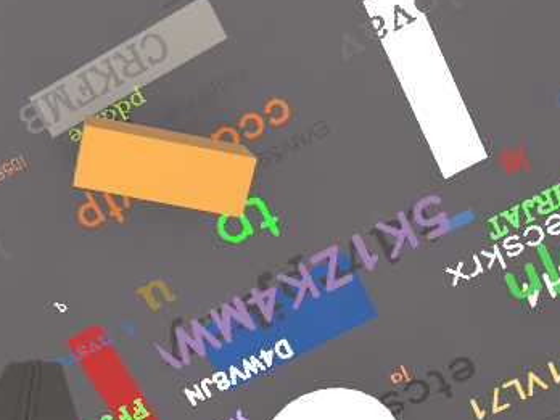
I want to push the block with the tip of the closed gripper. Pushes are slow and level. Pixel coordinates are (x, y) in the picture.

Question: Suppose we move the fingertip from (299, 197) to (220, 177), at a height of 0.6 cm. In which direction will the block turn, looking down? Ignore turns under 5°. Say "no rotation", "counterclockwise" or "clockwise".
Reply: no rotation
